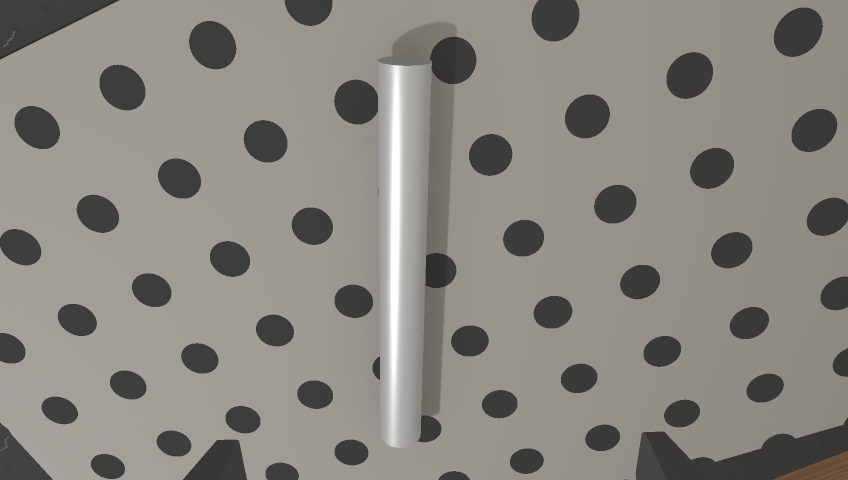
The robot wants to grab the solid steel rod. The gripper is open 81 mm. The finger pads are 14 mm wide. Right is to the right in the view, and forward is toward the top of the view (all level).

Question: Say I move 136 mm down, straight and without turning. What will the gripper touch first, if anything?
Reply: Nothing

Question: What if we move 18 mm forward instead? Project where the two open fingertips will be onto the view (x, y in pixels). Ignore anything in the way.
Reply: (231, 392) and (652, 384)
